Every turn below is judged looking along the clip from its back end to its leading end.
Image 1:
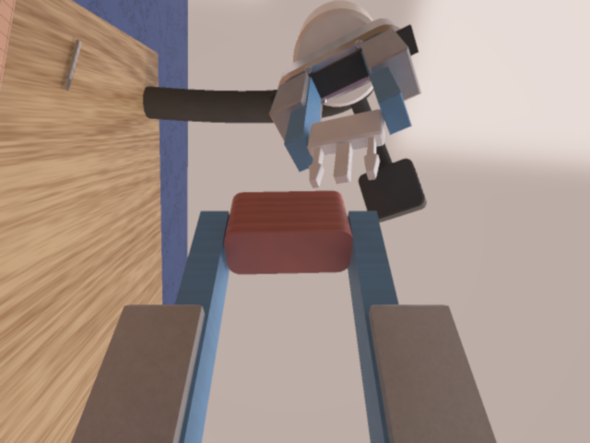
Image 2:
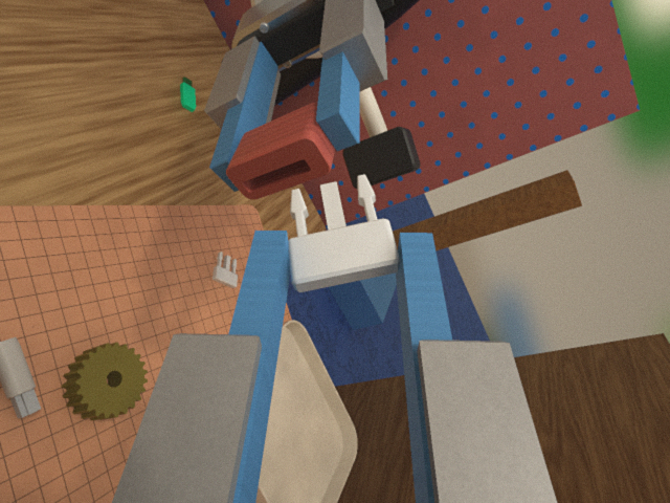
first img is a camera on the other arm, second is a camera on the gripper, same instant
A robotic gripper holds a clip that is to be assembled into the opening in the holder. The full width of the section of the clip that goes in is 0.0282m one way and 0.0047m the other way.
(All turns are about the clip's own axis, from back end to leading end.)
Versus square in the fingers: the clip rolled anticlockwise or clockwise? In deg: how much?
Anticlockwise, 7°

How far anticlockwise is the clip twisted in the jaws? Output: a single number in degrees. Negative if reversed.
+7
